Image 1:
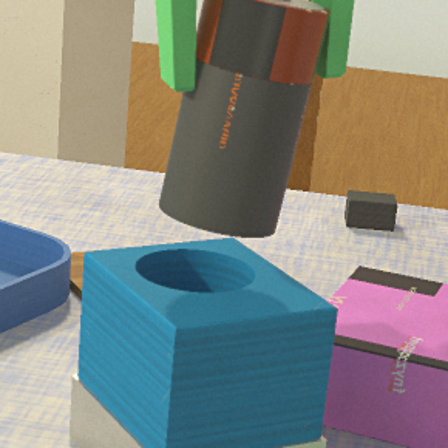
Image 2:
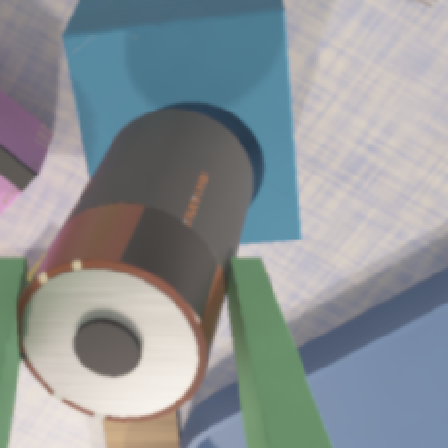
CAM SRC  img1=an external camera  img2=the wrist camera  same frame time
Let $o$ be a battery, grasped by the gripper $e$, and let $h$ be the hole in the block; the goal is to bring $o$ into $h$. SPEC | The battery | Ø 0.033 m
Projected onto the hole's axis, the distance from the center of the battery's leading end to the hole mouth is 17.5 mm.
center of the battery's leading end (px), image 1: (216, 218)
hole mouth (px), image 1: (195, 270)
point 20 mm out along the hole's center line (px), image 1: (201, 202)
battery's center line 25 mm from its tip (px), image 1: (237, 130)
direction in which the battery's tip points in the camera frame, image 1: [-0.21, 0.91, 0.35]
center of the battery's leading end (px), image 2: (178, 178)
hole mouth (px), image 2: (191, 168)
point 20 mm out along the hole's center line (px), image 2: (188, 209)
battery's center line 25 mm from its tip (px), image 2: (154, 235)
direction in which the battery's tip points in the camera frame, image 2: [0.23, -0.48, 0.85]
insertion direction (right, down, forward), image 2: [0.09, -0.48, 0.87]
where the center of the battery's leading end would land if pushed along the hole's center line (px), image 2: (181, 144)
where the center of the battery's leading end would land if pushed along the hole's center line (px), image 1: (211, 277)
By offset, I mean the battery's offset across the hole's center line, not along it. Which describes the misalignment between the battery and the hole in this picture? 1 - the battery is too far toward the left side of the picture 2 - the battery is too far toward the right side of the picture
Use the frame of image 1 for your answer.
2
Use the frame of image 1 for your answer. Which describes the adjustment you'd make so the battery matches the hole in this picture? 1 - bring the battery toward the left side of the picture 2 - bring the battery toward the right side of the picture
1
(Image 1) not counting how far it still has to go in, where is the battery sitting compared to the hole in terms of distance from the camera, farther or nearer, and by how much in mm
nearer, 5.0 mm
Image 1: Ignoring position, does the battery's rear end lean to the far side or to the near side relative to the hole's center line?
far side
